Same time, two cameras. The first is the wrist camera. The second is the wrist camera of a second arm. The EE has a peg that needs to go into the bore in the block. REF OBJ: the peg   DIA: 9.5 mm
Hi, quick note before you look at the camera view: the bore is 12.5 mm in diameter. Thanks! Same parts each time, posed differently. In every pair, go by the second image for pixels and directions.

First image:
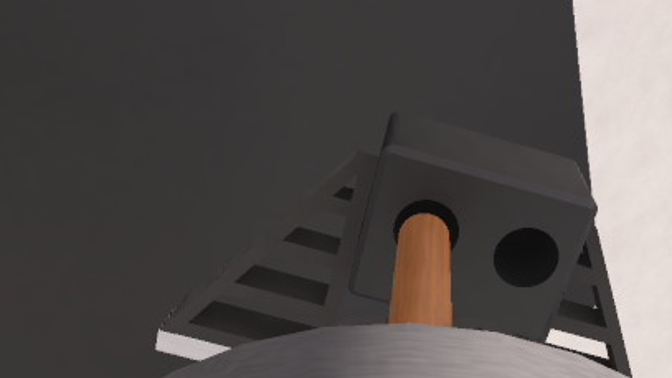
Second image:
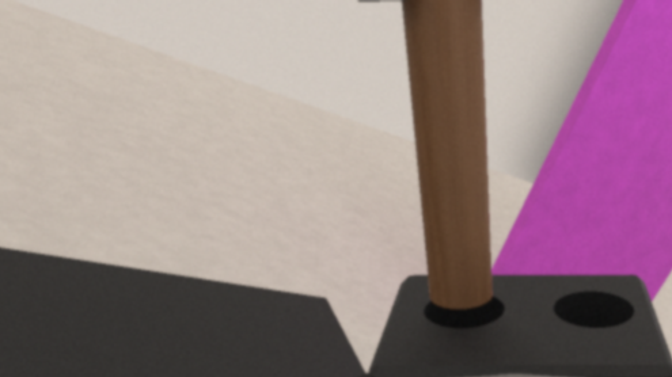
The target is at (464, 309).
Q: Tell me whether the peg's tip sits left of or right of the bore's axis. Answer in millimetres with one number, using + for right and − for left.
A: -0.3

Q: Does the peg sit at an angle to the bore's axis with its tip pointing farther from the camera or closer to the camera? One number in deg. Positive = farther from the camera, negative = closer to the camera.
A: 0
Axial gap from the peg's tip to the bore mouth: 2.6 mm

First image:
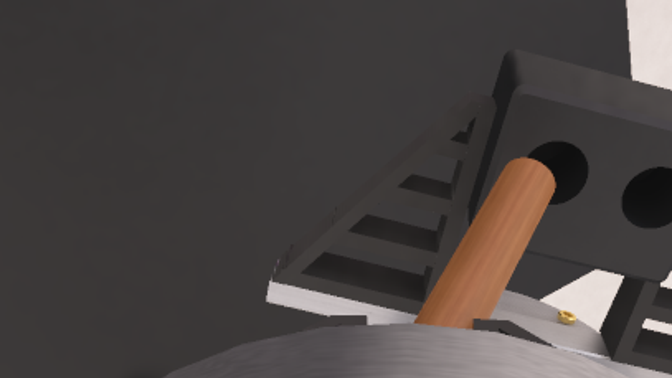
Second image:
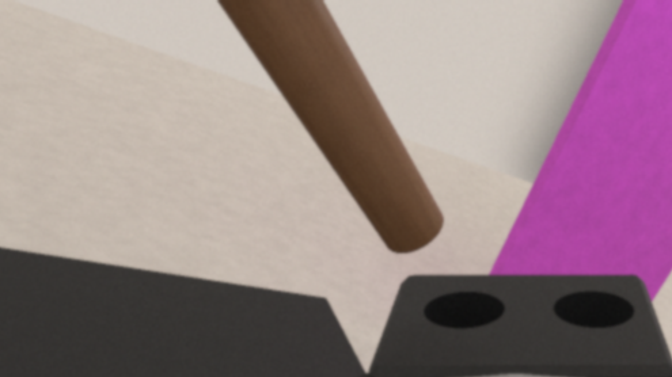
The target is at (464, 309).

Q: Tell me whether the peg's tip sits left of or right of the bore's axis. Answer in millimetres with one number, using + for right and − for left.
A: -6.5

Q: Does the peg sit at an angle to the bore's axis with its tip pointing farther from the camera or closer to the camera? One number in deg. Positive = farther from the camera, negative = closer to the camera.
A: 20
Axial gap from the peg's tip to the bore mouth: 12.1 mm
